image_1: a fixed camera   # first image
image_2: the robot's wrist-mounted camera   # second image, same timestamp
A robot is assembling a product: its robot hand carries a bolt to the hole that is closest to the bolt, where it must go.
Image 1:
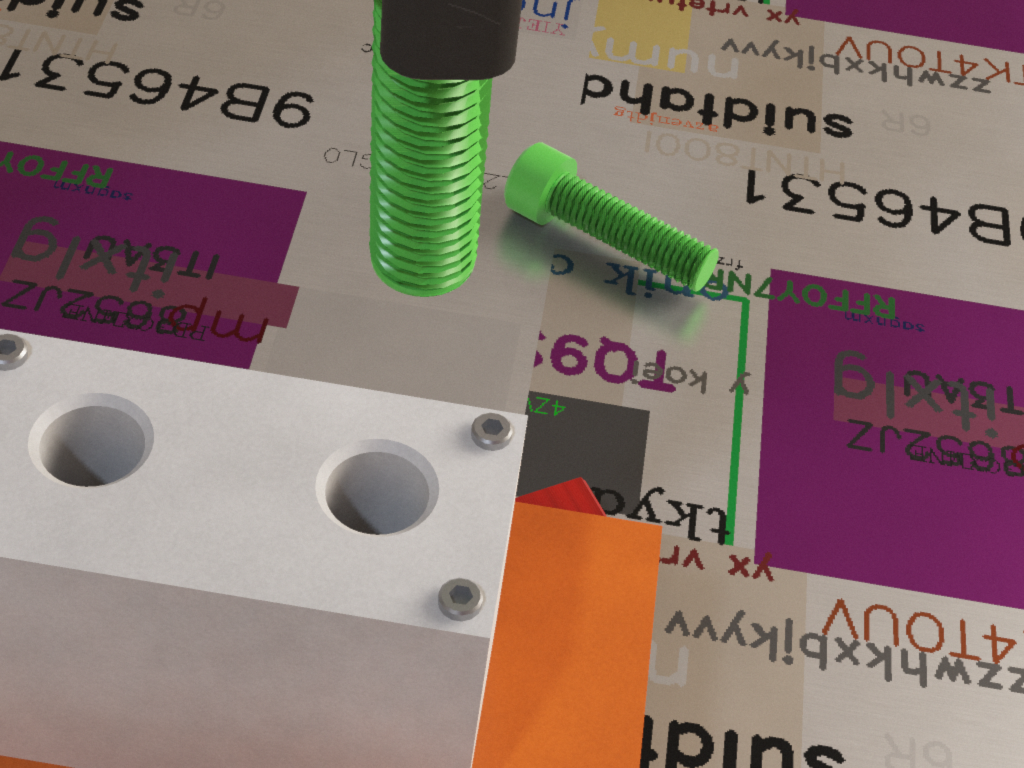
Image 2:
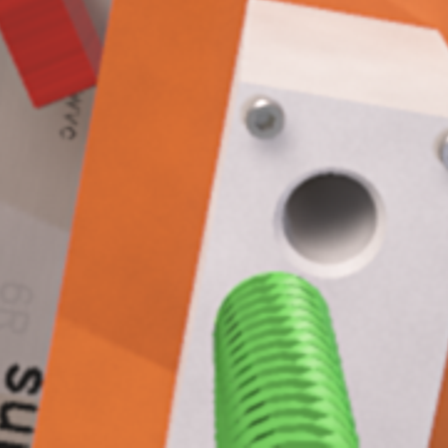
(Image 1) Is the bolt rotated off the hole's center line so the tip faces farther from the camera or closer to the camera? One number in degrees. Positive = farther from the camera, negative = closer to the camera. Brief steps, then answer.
If it were straight, the bolt would be seen about 45° from end-on
It's seen about 41° from end-on
Its rear end leans 45 - 41 = 4° closer to the camera, so its tip points farther from the camera
Answer: 4

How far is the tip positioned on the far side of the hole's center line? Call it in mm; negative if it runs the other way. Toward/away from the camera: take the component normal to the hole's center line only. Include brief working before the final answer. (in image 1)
Image 1: tip at (422, 258), hole at (377, 486)
Image 2: tip at (271, 324), hole at (330, 222)
Let g be the gap along the axis, d the offset away from image 1's camera, and s the offset to the right in image 1
s ≈ 4.7 mm
In image 1 it looks 33.8 mm out along the axis: 0.61 g + 0.79 d - 0.01 s = 33.8
In image 2 it looks -9.3 mm across the axis (right is positive): -0.98 d + 0.17 s = -9.3
Solving: g = 42.1 mm, d = 10.3 mm
Answer: 10.3

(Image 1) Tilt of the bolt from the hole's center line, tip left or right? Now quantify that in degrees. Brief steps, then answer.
Tip at (422, 258)
30 mm back along its center line: (430, 111)
If it were straight, that would be at (434, 100)
The difference has a component of 3.5 px left
At about 7.49 px/mm, that's 3.5 / 7.49 = 0.5 mm
Its rear end leans asin(0.5 / 30) = 1° that way, so its tip points right
Answer: 1 degree right
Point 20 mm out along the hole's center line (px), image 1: (381, 407)
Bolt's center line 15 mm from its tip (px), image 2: (280, 393)
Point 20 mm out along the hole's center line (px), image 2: (336, 279)
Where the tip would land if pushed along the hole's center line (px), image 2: (272, 194)
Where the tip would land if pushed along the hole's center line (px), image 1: (409, 439)

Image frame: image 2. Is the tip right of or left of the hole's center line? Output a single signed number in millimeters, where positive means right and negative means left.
-9.7

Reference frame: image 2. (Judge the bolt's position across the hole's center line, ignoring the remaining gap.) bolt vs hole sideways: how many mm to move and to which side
9.7 mm, right
